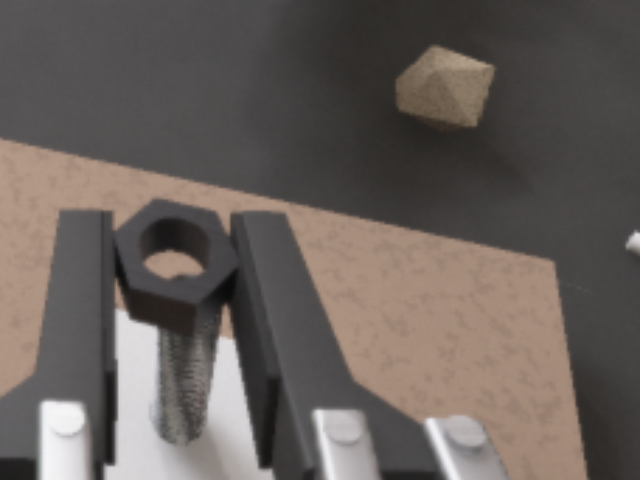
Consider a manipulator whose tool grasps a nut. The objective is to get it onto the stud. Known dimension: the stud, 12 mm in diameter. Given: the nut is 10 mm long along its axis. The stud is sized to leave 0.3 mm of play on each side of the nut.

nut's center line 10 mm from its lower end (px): (175, 248)
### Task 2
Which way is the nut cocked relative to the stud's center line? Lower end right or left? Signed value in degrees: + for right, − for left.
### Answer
0
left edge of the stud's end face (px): (158, 294)
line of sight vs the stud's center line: 32°
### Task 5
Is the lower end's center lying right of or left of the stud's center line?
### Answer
left
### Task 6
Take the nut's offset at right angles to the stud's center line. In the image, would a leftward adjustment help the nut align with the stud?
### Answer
No
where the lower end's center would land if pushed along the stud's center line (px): (171, 295)
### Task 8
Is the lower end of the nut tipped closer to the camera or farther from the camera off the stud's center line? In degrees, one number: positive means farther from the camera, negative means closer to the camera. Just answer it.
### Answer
0
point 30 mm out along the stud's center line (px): (202, 194)
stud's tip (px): (190, 300)
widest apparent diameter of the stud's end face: 65 px
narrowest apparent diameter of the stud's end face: 56 px
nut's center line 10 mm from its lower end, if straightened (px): (175, 248)
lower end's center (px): (172, 281)
